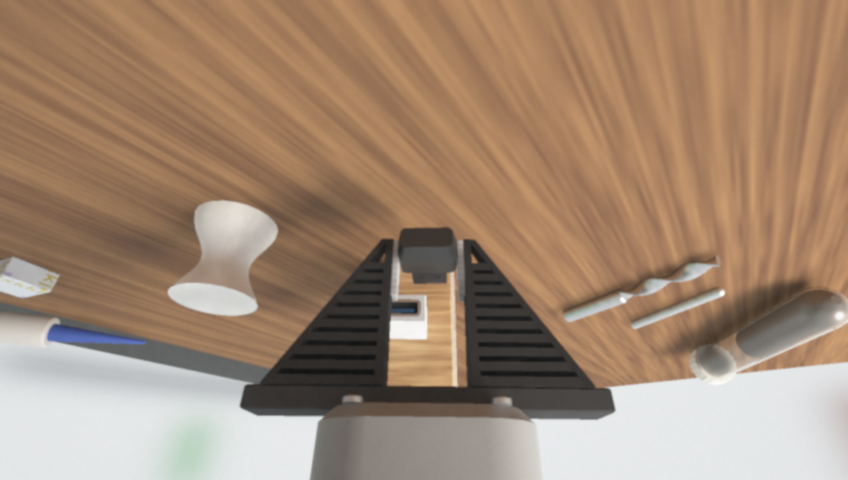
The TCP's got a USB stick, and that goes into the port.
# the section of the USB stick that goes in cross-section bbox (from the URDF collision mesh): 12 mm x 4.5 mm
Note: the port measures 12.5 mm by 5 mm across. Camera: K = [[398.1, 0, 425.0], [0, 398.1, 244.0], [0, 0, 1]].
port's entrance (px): [402, 307]
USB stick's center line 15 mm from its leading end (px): [428, 259]
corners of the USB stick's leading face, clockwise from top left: [413, 272], [446, 272], [447, 283], [413, 284]
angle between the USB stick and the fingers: 87.4°
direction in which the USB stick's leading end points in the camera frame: [0.05, 0.49, 0.87]
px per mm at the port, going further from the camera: 2.4
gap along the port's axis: 18.7 mm
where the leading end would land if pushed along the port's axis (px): [430, 299]
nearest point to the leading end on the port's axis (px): [398, 287]
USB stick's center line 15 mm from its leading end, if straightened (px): [429, 257]
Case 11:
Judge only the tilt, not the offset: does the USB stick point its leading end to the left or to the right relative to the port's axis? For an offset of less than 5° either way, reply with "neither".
neither
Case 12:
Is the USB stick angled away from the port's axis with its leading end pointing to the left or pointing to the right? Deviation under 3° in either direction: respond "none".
none
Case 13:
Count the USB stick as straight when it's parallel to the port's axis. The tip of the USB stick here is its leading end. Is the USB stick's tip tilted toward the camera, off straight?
No.
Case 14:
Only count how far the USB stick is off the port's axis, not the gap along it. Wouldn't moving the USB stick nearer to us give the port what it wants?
Yes
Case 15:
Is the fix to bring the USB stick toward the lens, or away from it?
Toward the lens, 2.5 mm.
